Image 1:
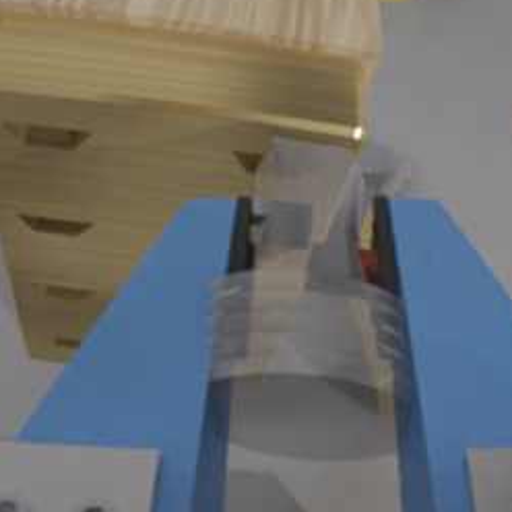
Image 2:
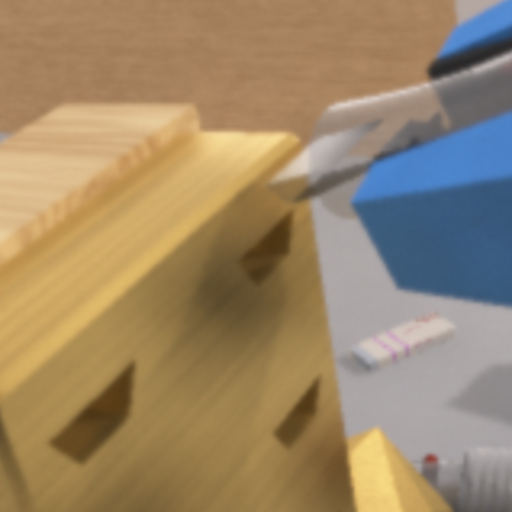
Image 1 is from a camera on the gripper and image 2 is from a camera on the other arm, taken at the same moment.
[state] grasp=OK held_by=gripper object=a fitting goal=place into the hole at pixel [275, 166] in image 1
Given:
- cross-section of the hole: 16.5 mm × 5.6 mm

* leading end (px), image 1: (310, 152)
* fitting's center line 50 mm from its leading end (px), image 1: (307, 387)
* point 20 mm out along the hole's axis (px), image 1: (271, 263)
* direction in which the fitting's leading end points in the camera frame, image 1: [0.01, -0.64, 0.77]
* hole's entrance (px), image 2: (270, 252)
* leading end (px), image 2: (297, 176)
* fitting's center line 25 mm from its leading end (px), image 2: (464, 128)
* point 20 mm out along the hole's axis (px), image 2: (409, 262)
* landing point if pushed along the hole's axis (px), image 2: (274, 175)
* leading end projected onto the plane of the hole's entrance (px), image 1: (310, 136)
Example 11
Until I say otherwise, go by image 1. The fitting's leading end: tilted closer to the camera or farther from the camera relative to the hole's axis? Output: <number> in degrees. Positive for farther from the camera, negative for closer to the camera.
17
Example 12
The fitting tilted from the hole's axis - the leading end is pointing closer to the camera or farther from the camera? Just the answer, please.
farther
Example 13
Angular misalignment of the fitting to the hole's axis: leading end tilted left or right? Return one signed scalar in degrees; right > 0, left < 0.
1
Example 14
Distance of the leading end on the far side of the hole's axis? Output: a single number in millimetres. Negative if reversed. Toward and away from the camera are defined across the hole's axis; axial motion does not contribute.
-8
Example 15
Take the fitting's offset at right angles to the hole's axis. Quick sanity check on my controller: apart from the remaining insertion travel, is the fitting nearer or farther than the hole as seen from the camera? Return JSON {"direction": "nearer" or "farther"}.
{"direction": "nearer"}
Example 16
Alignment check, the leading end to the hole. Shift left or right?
left
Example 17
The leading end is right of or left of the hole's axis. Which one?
right
